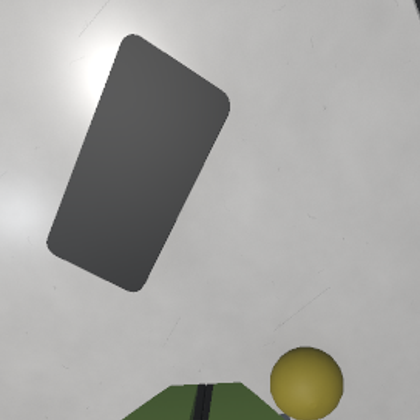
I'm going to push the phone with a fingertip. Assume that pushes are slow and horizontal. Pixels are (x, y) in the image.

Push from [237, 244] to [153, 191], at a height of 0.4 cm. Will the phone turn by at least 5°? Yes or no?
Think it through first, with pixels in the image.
In the image, it goes mostly left.
The center of mass is at [134, 178].
The push's line passes through the center of mass.
Pushing left, through the center of mass, slides it with almost no turn.
Answer: No
